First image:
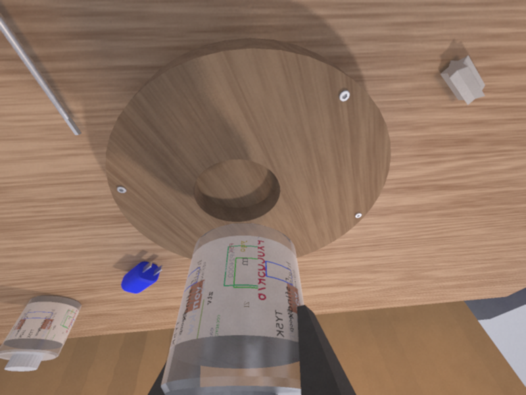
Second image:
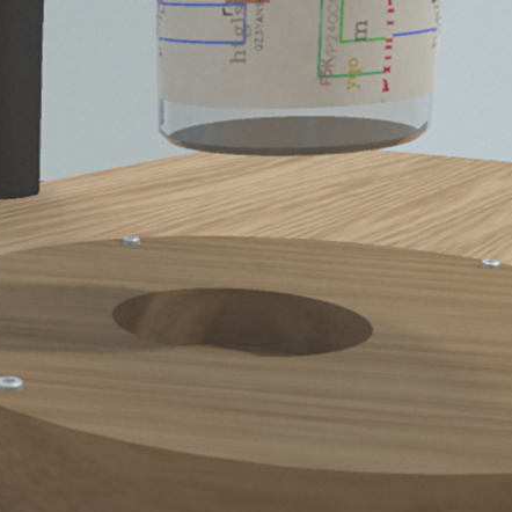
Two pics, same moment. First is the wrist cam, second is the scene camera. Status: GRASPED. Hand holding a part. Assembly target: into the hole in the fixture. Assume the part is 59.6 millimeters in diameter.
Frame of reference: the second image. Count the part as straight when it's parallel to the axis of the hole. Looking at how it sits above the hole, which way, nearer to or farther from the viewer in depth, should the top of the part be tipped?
Away from the viewer
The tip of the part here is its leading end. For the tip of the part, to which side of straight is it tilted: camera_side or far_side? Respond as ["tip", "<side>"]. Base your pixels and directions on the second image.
["tip", "far_side"]
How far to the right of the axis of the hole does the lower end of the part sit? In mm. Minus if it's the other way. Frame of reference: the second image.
7.8
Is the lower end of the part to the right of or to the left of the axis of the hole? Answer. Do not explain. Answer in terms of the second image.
Right
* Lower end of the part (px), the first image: (245, 252)
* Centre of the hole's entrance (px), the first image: (237, 195)
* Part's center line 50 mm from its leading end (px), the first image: (241, 353)
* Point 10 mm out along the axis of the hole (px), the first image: (238, 205)
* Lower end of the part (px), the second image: (291, 134)
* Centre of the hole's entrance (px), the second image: (240, 318)
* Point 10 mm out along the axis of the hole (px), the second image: (244, 277)
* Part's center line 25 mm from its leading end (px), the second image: (295, 14)
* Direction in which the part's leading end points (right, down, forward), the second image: [0.05, 0.91, 0.41]
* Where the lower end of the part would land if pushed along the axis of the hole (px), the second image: (273, 320)
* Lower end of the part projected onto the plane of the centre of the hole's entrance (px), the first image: (243, 201)
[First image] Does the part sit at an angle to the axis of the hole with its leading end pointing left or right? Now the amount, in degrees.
Right, 4°
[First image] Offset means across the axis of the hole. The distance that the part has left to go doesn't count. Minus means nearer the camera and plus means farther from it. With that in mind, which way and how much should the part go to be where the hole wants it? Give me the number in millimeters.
-6.9 mm
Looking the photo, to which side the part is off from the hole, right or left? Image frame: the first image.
Right
